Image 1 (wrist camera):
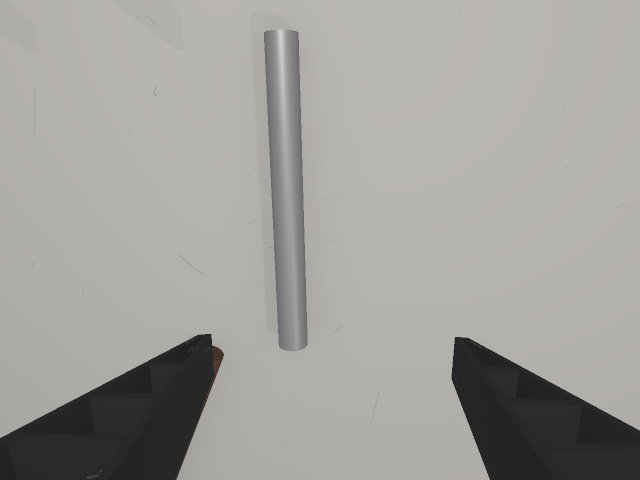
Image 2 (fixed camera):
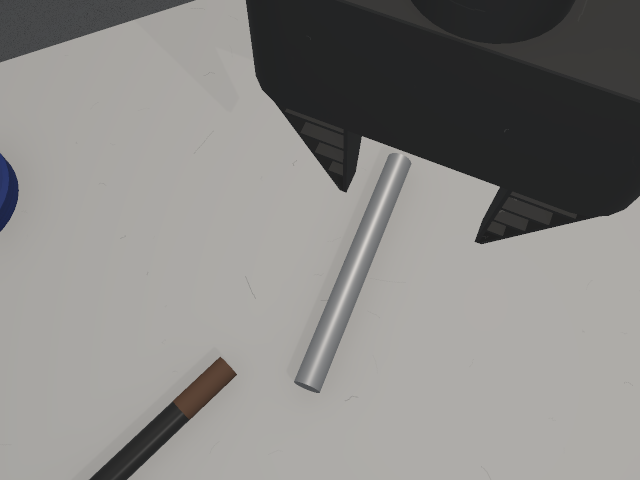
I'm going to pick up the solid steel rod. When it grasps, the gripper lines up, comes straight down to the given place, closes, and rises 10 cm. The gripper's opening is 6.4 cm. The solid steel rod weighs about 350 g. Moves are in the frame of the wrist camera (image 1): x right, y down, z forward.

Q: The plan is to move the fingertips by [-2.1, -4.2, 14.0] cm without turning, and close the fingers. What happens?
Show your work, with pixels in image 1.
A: Open fingertips: [234, 220] and [344, 220]
Their height above the table: 0.8 cm
Way in: clear.
The fingers overlap it by 1.0 cm from their tips.
Width at the pads: 1.7 cm
Once gripped, the pads press on it head-on.
Weight: about 350 g
Center of mass: [287, 202], 1.0 cm horizontally from the middle of where it's gripped
The pads can hold that.
Answer: It's held firmly, and lifts cleanly.

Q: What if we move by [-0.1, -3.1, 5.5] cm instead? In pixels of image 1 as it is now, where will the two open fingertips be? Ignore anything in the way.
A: [244, 239] and [408, 240]

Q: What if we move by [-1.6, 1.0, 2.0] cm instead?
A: [175, 371] and [380, 374]
